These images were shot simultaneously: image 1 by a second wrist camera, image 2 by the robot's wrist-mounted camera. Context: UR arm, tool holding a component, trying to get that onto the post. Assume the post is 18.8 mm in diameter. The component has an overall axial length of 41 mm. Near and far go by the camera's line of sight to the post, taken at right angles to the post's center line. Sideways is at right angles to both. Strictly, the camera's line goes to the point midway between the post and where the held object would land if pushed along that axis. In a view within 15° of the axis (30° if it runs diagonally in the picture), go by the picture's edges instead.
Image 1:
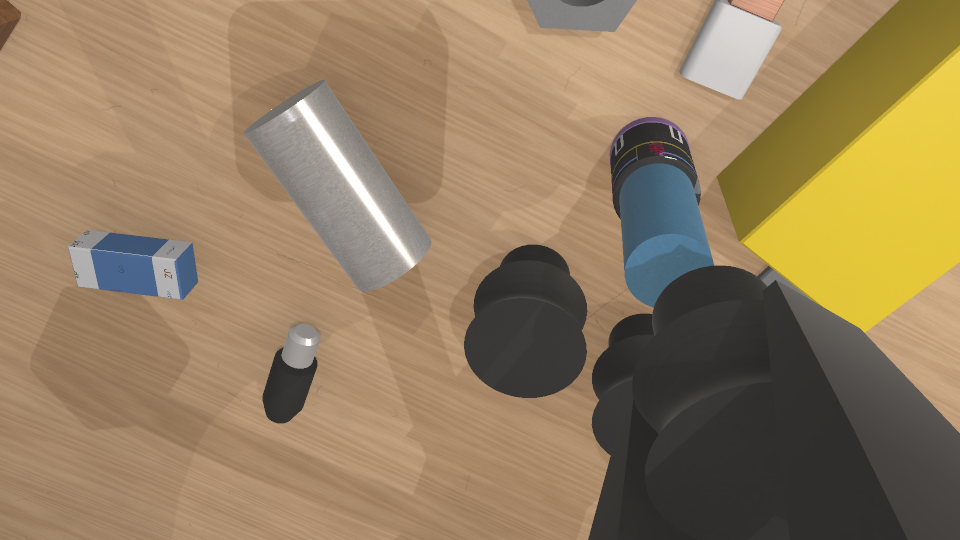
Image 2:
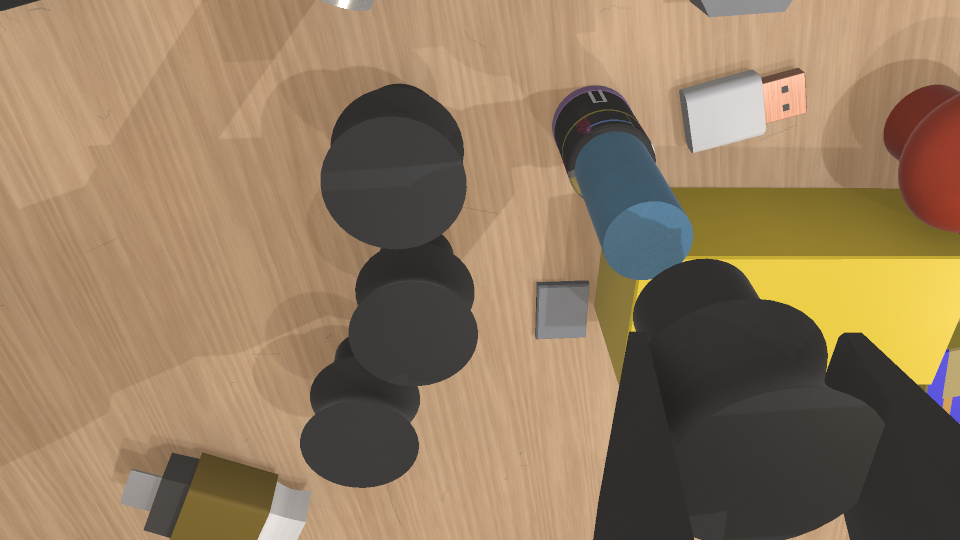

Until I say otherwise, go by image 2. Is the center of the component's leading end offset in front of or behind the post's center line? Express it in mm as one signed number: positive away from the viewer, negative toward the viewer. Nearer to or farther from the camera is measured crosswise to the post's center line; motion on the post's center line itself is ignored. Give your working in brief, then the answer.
Image 2: leading end at [692, 308], post at [648, 241]
Image 1: leading end at [712, 315], post at [669, 272]
Let g be the gap along the axis, d the offset away from image 2's camera, and s the offset to the right in image 2
s ≈ 2.0 mm
In image 2 it looks 15.1 mm out along the axis: 0.54 g + 0.84 d - 0.01 s = 15.1
In image 1 it looks 6.7 mm across the axis (right is positive): 0.93 d + 0.37 s = 6.7
Solving: g = 18.0 mm, d = 6.4 mm
=> 6.4
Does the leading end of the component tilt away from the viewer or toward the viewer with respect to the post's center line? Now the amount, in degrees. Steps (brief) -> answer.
If it were straight, the component would be seen about 38° from end-on
It's seen about 41° from end-on
Its tail end leans 41 - 38 = 3° away from the viewer, so its leading end points toward the viewer
=> Toward, 3 degrees
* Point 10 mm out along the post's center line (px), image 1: [673, 297]
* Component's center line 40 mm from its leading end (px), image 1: [760, 468]
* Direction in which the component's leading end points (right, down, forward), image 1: [0.08, -0.52, 0.85]
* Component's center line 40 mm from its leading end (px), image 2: [770, 469]
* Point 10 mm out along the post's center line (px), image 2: [659, 266]
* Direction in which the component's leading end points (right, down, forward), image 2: [-0.07, -0.56, 0.83]
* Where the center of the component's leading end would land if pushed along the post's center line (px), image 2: [668, 260]
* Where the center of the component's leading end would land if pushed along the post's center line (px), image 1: [701, 269]
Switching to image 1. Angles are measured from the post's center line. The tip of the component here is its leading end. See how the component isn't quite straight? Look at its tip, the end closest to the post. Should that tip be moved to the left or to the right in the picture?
Right
